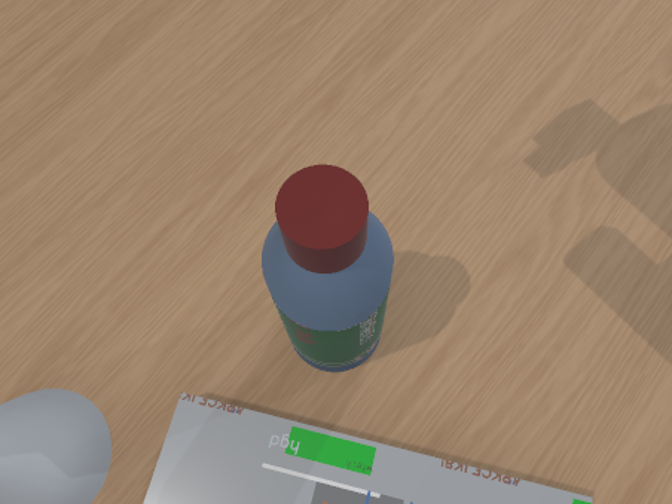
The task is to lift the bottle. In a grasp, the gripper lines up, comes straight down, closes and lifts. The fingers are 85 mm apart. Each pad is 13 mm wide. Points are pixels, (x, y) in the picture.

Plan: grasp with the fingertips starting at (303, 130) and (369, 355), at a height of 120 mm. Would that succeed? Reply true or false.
true
